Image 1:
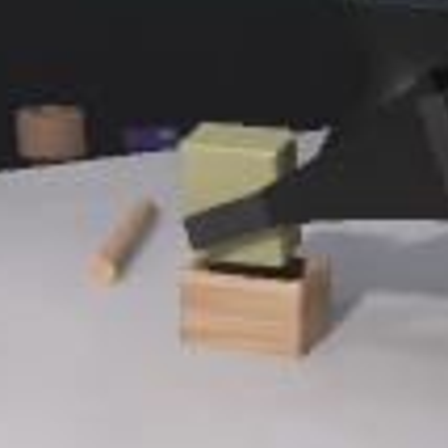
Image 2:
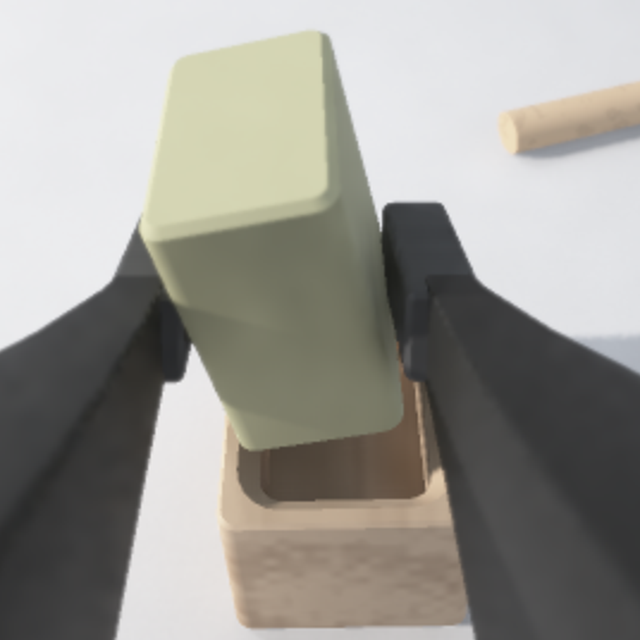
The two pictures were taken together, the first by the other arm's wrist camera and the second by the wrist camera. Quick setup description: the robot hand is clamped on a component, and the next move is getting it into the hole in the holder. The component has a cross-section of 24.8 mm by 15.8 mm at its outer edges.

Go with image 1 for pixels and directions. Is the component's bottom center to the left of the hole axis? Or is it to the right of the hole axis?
left
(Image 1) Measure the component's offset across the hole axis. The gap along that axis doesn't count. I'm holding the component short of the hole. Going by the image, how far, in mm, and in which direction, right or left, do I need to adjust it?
2.3 mm, right
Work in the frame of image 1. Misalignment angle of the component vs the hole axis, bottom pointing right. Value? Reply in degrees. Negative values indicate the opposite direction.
3.6
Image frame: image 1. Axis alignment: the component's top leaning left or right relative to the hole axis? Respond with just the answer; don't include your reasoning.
left
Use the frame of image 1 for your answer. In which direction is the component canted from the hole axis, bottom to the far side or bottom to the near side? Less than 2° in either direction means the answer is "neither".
far side
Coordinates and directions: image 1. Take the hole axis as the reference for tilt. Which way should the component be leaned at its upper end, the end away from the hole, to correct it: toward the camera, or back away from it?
Back away from it
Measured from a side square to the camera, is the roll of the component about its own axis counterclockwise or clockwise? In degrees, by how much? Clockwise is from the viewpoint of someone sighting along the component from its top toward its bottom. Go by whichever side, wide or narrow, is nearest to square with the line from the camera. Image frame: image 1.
22.7° clockwise
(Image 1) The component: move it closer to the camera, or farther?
Farther
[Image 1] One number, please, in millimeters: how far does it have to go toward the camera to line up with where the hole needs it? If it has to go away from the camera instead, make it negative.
-1.4 mm
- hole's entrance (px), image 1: [255, 264]
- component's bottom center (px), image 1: [246, 251]
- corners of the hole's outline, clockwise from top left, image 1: [195, 267], [222, 251], [314, 262], [292, 279]
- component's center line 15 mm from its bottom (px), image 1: [242, 194]
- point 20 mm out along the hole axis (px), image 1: [255, 185]
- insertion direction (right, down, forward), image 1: [-0.04, 0.92, 0.40]
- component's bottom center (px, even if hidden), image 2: [319, 337]
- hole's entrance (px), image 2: [341, 374]
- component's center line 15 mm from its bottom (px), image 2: [283, 235]
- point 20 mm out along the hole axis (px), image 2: [335, 235]
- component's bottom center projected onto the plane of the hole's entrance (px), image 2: [320, 362]
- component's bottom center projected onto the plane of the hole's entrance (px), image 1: [246, 266]
